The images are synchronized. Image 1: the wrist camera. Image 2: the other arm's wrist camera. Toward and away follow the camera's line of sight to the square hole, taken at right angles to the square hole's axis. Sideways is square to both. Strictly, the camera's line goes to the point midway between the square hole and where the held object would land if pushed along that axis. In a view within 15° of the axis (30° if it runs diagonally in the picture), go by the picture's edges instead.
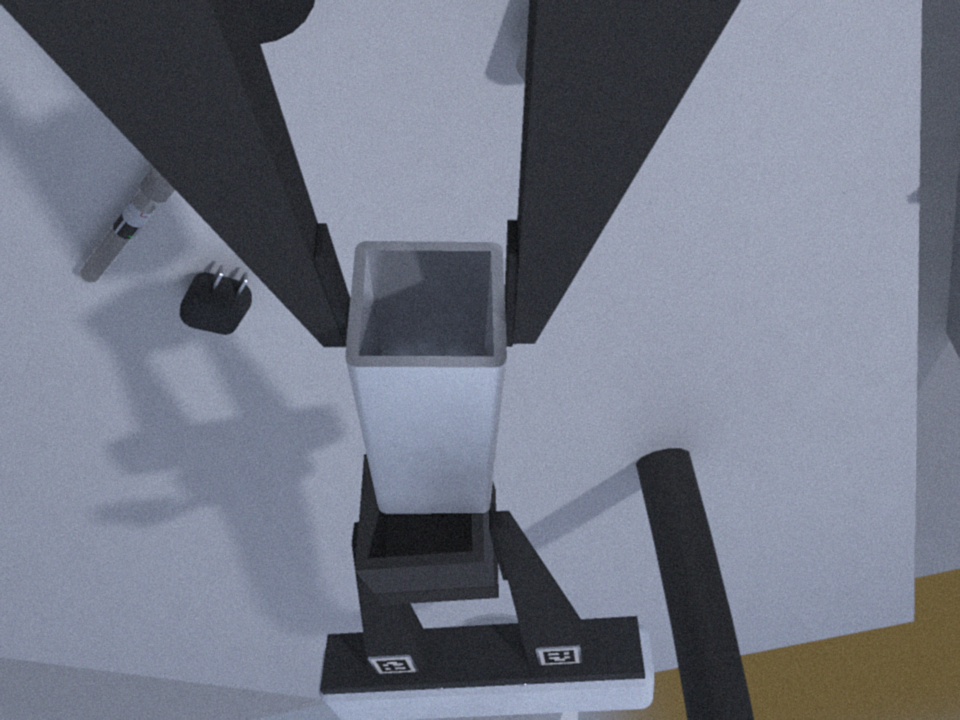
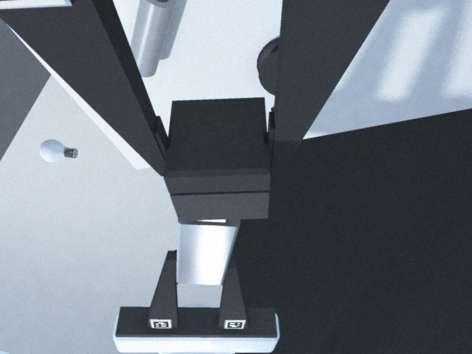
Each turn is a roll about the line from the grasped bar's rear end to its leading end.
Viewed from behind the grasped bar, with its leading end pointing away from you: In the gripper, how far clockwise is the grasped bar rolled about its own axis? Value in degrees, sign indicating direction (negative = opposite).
0
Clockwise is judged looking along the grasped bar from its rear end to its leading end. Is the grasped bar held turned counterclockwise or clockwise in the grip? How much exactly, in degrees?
0°
